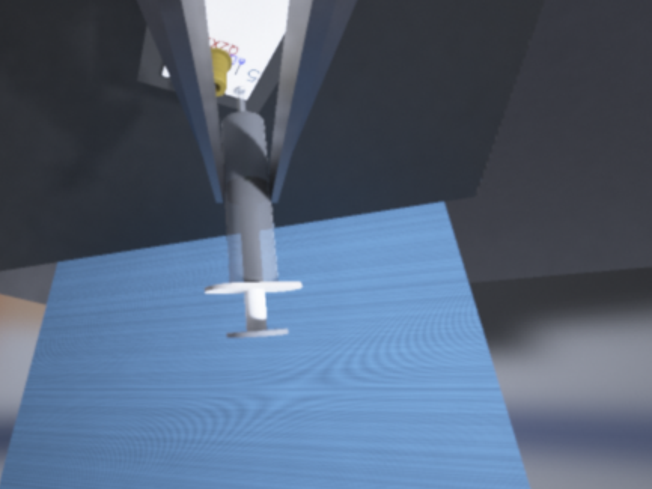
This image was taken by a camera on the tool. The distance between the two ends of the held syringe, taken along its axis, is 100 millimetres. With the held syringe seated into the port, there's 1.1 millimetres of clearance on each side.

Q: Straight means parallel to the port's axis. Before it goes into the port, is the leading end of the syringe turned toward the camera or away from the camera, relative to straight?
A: toward

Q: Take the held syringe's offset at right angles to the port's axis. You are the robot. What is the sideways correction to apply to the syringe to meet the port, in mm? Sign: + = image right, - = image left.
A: -11.4 mm

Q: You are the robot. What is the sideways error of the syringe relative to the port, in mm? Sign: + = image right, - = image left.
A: +11.4 mm

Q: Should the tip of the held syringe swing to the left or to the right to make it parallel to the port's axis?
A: Right

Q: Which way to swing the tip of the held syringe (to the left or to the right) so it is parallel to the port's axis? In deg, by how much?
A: Right, 4°

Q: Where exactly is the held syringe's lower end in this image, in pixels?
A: (240, 88)

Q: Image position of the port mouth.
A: (213, 87)

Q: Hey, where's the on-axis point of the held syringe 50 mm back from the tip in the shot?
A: (247, 196)

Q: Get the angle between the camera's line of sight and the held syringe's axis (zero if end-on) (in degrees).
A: 53°

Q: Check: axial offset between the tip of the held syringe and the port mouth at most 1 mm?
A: Yes

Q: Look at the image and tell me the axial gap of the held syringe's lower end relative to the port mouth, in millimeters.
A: 0.4 mm

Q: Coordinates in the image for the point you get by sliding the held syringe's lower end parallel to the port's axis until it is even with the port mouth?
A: (240, 88)
